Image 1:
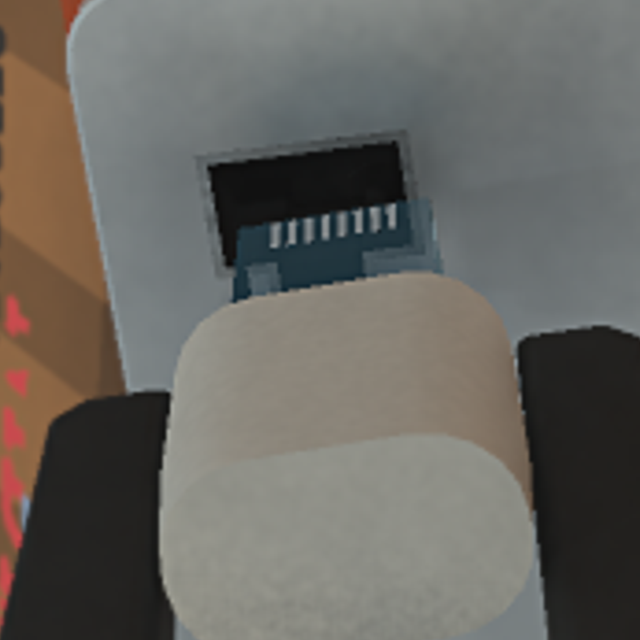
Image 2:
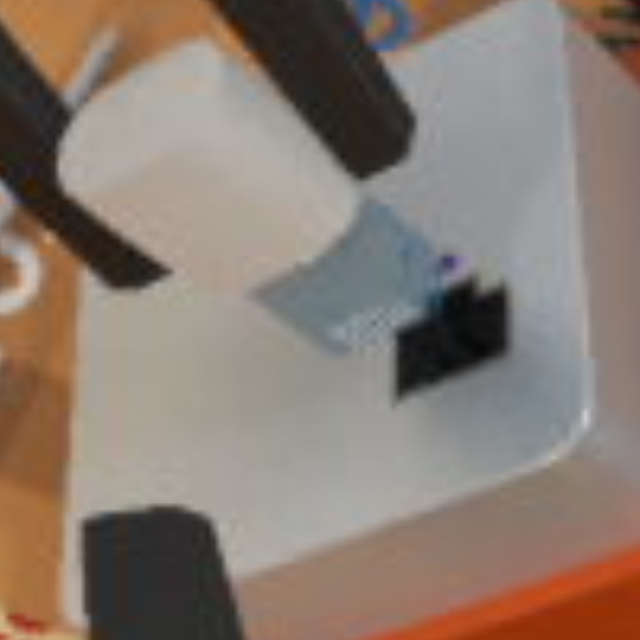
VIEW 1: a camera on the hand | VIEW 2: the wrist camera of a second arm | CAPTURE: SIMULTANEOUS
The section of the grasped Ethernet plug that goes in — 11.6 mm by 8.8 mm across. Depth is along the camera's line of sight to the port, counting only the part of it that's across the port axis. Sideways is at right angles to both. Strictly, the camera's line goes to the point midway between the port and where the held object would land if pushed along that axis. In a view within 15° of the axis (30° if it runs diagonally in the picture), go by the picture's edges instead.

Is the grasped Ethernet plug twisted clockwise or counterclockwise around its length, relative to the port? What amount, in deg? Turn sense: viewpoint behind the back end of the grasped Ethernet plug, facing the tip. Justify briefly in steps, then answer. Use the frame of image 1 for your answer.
Across its tip, its midline runs from (249, 277) to (438, 245)
Matched to the port, that would run from (248, 274) to (439, 248)
So it's rolled about 2° counterclockwise
Answer: Counterclockwise, 2°
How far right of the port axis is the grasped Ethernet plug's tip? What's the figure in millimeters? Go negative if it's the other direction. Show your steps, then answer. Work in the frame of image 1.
Tip at (343, 261), port at (310, 204)
Gap along the axis ≈ 6.6 mm
Pushed straight in, it lands at (347, 219)
Its miss has a component of 37.6 px right
Scale that way ≈ 15.93 px/mm
Offset = 37.6 / 15.93 = 2.4 mm
Answer: 2.4
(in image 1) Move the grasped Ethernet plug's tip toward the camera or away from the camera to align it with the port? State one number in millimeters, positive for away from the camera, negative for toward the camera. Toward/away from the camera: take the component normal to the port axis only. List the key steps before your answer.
Image 1: tip at (343, 261), port at (310, 204)
Image 2: tip at (389, 304), port at (452, 341)
Let g be the gap along the axis, d the offset away from image 1's camera, and s the offset to the right in image 1
s ≈ 2.4 mm
In image 1 it looks 3.1 mm out along the axis: 0.38 g + 0.92 d - 0.02 s = 3.1
In image 2 it looks 6.4 mm out along the axis: 0.72 g + 0.42 d + 0.55 s = 6.4
Solving: g = 6.7 mm, d = 0.7 mm
Answer: -0.7
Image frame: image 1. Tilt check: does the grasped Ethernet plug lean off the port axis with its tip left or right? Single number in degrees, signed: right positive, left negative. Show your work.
Tip at (343, 261)
30 mm back along its center line: (345, 516)
If it were straight, that would be at (323, 510)
The difference has a component of 22.4 px right
At about 20.66 px/mm, that's 22.4 / 20.66 = 1.1 mm
Its back end leans asin(1.1 / 30) = 2° that way, so its tip points left
Answer: -2
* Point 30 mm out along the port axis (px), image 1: (284, 428)
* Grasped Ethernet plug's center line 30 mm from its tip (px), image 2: (164, 137)
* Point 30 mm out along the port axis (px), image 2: (244, 178)
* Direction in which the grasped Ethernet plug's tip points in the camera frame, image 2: [0.72, 0.51, 0.47]
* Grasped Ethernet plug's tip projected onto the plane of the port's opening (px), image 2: (432, 338)
